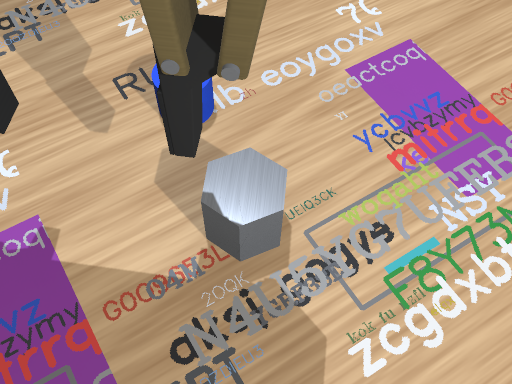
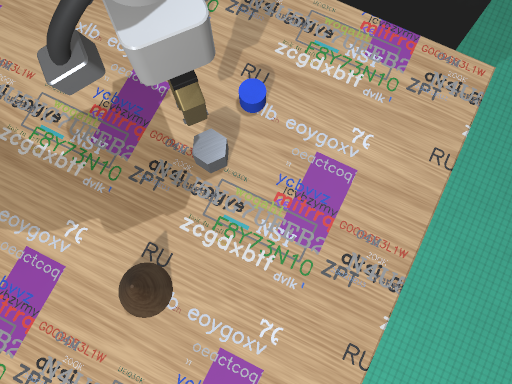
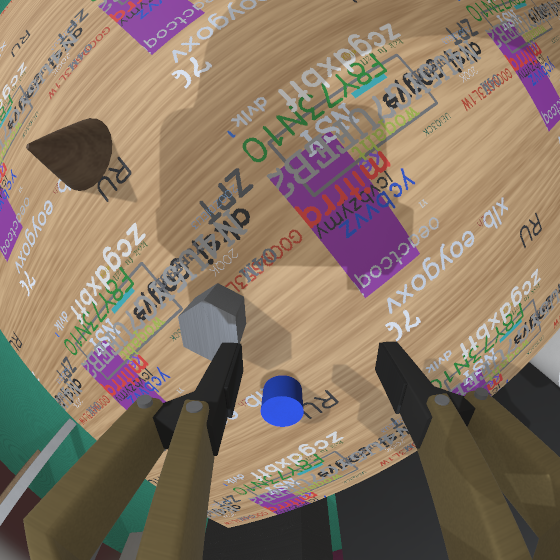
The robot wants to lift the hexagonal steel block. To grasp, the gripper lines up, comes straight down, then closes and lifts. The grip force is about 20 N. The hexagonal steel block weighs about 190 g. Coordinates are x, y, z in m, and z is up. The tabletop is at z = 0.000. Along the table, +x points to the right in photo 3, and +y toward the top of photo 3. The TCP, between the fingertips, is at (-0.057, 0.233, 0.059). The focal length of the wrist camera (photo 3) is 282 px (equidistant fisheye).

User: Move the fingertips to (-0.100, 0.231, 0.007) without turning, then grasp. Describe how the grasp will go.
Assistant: It's held firmly, and lifts cleanly.

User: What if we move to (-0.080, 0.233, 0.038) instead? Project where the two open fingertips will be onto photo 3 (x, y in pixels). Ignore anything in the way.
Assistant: (202, 332) and (317, 334)

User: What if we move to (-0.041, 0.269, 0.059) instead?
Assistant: (283, 272) and (425, 273)

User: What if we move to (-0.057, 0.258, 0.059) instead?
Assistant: (239, 300) and (384, 300)
